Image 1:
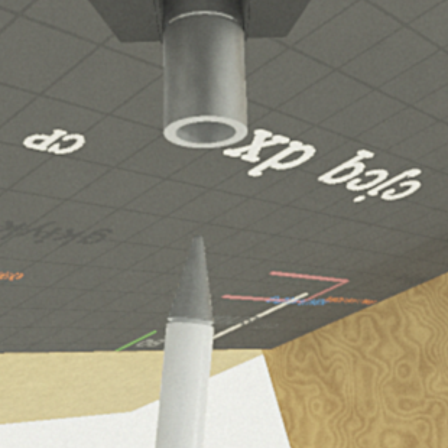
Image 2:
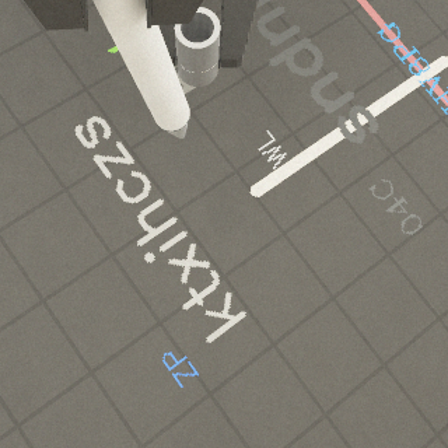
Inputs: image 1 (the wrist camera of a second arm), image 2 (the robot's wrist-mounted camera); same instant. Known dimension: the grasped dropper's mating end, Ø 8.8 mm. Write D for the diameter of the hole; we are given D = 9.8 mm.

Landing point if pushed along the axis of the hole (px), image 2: (182, 144)
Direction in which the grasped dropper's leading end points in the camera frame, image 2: [0.19, 0.27, 0.94]

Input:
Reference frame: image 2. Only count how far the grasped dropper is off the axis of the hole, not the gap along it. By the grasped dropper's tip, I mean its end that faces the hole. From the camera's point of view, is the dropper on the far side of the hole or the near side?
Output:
The near side

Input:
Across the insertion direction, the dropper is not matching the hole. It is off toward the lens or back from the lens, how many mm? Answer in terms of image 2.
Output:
Toward the lens, 36 mm.

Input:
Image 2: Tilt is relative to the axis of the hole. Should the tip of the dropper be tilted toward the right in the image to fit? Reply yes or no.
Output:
no

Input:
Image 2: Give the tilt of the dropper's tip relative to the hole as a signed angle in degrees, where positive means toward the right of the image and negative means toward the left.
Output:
+6°
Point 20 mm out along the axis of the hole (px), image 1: (208, 254)
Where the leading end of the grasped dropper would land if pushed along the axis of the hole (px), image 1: (197, 199)
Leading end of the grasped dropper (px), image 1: (198, 236)

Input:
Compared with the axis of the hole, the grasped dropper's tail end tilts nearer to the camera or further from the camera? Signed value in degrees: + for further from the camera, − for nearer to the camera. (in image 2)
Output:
0
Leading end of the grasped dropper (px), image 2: (181, 135)

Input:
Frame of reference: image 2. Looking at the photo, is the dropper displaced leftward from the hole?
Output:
Yes

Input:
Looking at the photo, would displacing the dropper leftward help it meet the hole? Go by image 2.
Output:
No
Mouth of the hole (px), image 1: (205, 132)
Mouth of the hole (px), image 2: (197, 27)
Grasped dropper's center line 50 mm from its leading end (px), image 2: (148, 62)
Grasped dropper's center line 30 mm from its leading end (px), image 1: (184, 391)
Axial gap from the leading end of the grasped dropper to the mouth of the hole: 8 mm

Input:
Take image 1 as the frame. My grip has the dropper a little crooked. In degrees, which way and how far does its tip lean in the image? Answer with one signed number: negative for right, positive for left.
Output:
-6°

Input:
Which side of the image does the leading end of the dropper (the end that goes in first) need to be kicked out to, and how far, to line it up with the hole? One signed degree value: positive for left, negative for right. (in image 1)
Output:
6°
